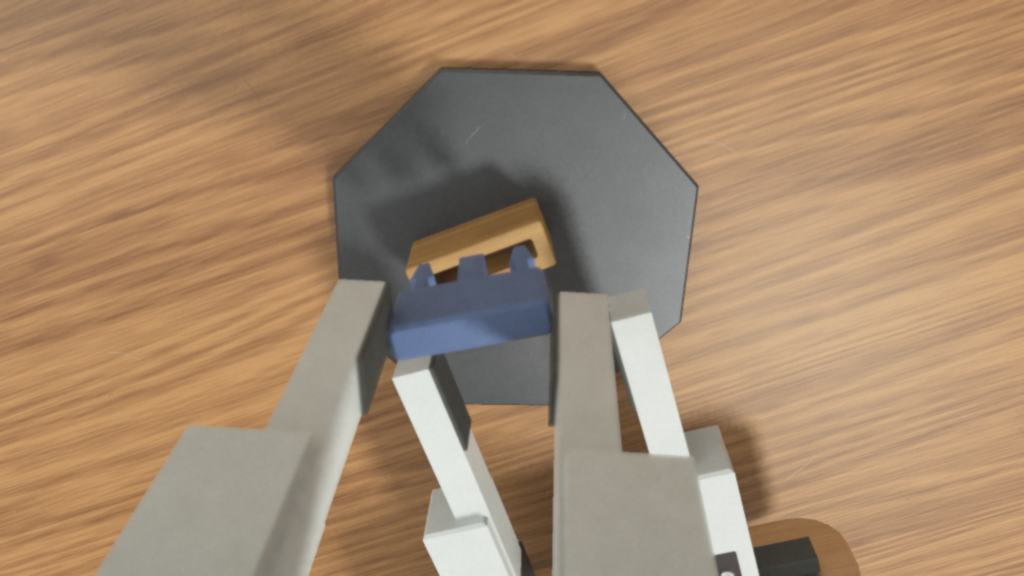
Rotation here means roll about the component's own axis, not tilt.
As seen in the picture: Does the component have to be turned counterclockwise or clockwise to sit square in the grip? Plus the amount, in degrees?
Clockwise, 13°
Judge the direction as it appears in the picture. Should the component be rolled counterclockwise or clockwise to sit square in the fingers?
Clockwise
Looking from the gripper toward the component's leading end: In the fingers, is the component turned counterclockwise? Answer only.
Yes
